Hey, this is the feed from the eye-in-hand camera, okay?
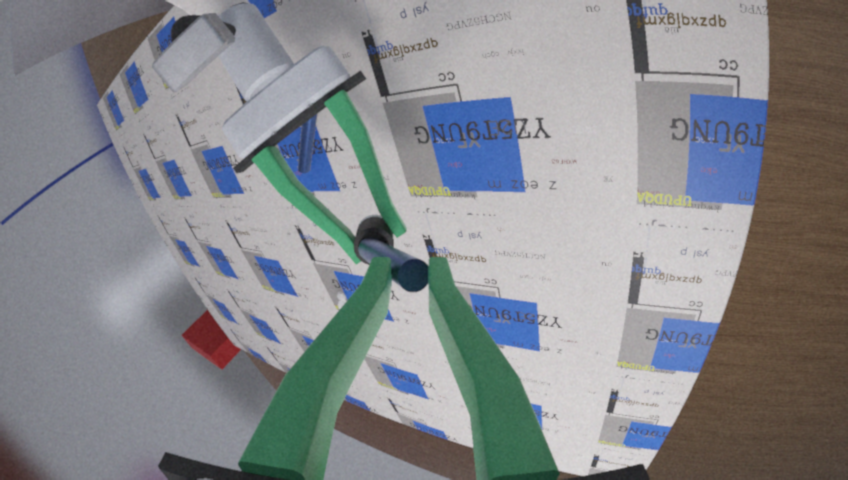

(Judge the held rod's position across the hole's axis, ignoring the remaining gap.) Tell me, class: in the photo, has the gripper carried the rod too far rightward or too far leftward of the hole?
It has carried it too far leftward.

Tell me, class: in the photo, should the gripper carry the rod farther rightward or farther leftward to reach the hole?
It should carry it farther rightward.

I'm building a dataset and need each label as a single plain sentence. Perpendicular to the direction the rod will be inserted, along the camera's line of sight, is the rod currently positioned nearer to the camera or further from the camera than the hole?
It is positioned nearer to the camera.

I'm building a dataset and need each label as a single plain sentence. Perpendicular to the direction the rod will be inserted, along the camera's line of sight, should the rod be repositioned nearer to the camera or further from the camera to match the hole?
It should be repositioned further from the camera.

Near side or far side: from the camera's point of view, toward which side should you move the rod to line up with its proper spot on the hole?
Far side

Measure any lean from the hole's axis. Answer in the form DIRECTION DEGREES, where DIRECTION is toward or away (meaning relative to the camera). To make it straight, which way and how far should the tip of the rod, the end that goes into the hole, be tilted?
toward 15

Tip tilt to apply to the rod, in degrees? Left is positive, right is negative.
-14°

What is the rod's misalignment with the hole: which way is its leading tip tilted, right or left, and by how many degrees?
Left, 14 degrees

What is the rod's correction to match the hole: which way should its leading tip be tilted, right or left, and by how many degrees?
Right, 14 degrees
